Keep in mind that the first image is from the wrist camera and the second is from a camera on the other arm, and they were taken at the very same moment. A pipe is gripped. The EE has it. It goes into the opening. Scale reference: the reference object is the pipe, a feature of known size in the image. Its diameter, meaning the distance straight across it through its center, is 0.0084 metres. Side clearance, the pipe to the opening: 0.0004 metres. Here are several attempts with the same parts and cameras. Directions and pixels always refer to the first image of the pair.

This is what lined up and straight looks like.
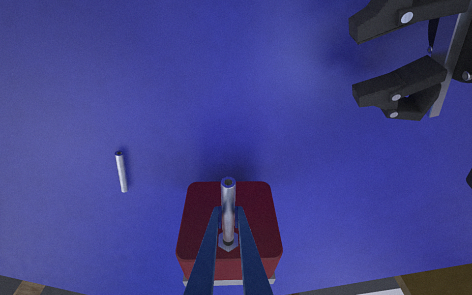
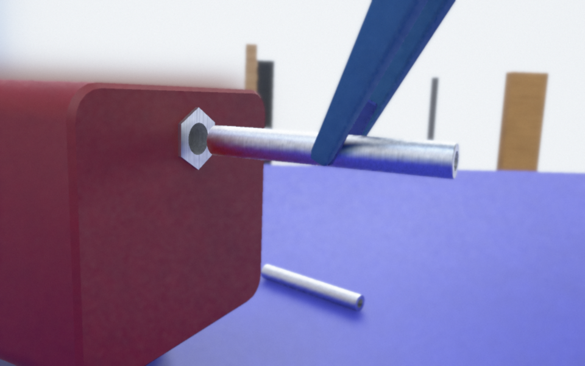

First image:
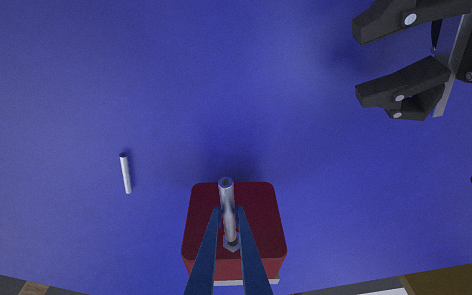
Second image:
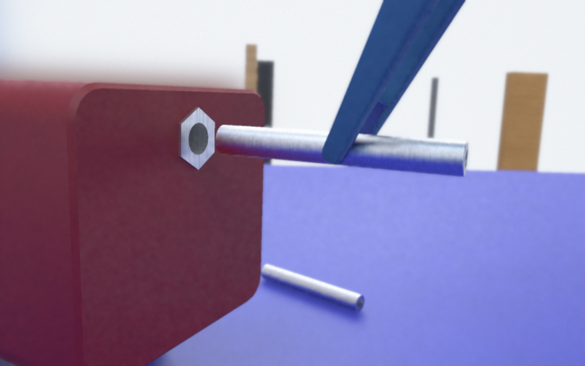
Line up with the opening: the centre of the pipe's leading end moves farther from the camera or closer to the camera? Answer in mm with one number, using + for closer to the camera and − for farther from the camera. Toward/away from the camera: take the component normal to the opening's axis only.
-0.2
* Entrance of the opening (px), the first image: (232, 240)
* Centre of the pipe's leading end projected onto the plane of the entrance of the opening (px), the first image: (230, 240)

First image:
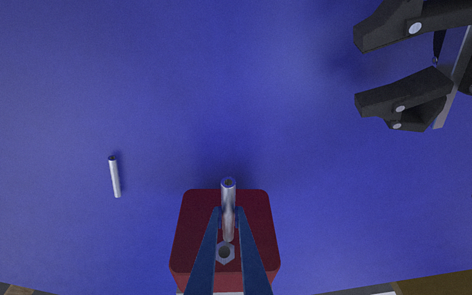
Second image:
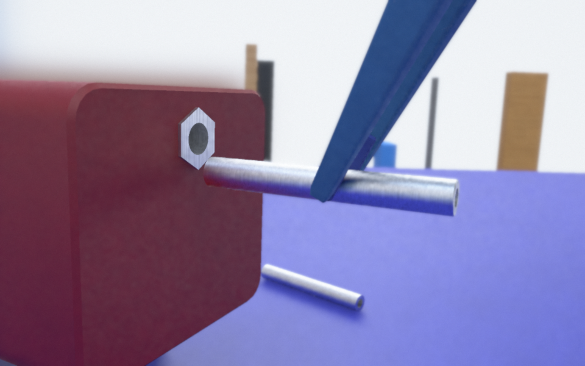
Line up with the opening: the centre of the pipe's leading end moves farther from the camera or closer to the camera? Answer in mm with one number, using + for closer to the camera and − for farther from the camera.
8.6
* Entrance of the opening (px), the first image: (224, 251)
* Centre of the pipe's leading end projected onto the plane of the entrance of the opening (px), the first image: (228, 240)

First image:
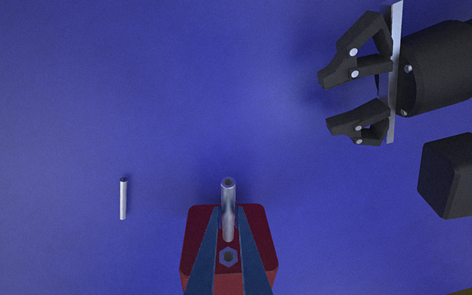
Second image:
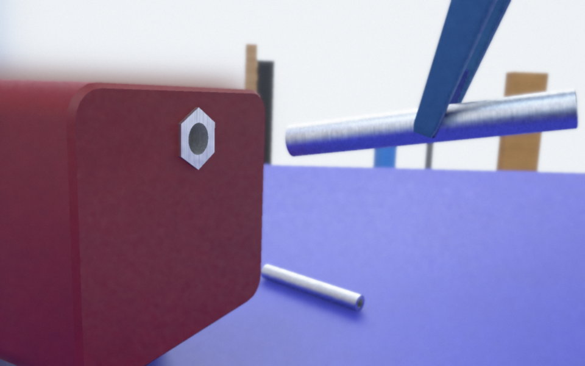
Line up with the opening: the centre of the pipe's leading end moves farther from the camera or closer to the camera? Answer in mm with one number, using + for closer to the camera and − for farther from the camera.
-1.6
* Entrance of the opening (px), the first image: (228, 256)
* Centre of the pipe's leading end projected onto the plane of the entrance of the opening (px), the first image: (227, 258)
